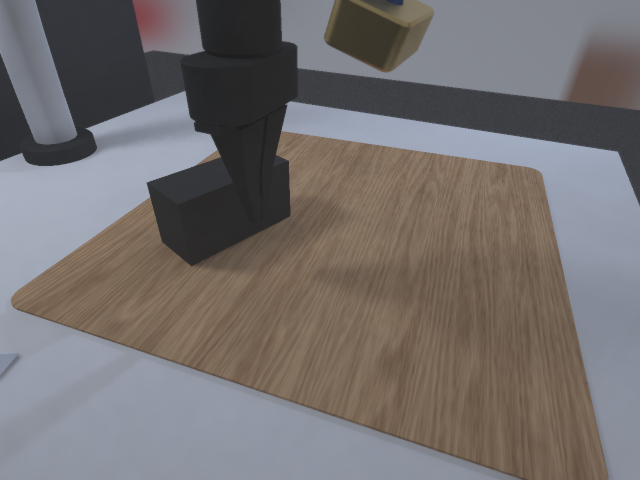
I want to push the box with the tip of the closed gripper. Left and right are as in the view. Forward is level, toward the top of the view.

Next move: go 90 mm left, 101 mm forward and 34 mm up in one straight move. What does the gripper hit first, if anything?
The box
